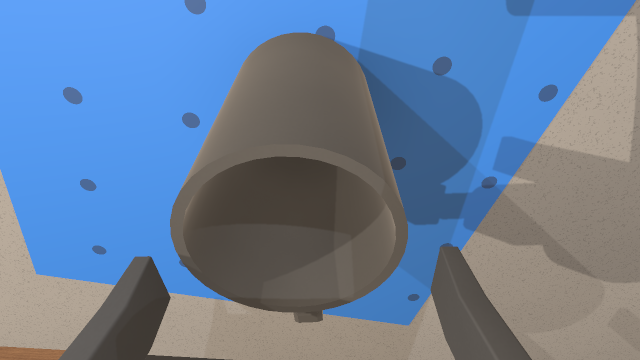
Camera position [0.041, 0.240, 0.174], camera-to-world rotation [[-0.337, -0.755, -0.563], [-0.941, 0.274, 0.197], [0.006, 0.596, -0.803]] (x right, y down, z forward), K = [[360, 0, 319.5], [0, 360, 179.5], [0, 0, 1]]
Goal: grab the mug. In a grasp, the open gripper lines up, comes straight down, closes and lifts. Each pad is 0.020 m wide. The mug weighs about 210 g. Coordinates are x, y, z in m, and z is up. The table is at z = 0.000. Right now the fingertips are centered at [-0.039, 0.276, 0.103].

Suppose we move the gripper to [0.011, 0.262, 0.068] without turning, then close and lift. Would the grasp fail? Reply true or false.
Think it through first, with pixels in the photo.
Open fingertips: [143, 72] and [423, 60]
Their height above the table: 0.068 m
Way in: clear.
The fingers overlap it by 0.032 m from their tips.
They only catch its edge, so the first finger pushes it aside.
Answer: true
